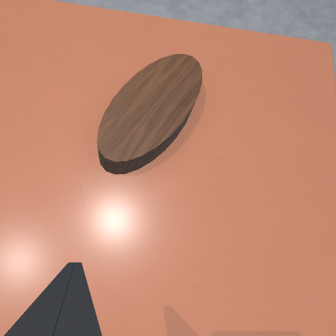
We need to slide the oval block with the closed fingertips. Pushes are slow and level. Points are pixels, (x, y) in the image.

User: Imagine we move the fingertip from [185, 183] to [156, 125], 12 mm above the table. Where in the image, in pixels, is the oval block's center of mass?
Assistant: [150, 112]

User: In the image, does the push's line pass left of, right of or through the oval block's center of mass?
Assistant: Through it

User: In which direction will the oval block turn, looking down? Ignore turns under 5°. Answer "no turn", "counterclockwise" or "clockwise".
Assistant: no turn
